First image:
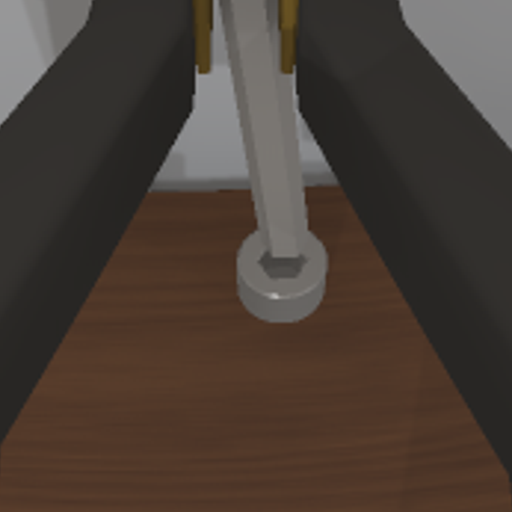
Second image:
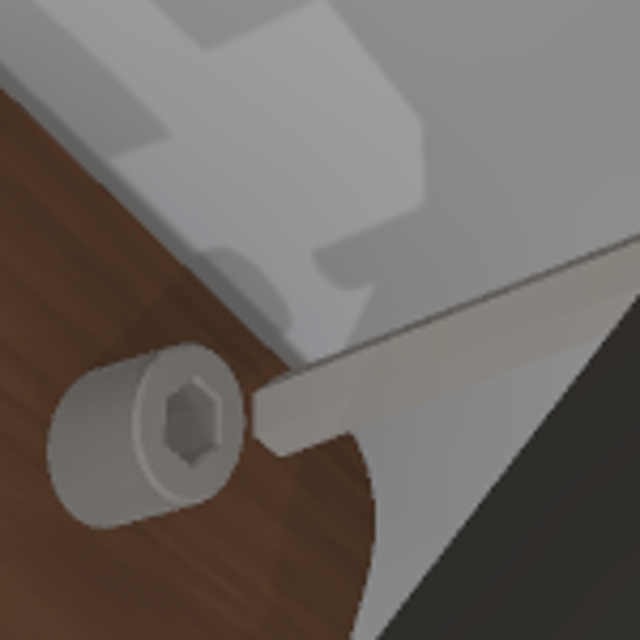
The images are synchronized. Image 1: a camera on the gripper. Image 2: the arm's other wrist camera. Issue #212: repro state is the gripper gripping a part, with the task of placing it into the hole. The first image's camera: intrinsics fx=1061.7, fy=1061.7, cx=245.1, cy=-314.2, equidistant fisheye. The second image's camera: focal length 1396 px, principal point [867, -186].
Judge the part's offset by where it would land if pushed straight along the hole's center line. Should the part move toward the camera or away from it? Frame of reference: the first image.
away
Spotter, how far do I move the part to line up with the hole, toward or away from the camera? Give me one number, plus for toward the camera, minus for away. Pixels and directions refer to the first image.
-2.2 mm
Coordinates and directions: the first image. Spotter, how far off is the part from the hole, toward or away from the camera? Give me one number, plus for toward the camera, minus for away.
+2.2 mm
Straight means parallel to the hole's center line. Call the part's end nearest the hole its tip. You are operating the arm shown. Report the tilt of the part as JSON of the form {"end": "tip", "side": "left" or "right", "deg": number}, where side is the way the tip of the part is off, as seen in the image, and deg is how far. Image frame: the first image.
{"end": "tip", "side": "right", "deg": 6}
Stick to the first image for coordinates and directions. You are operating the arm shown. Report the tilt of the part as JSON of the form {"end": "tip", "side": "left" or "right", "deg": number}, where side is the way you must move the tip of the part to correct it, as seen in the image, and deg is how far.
{"end": "tip", "side": "left", "deg": 6}
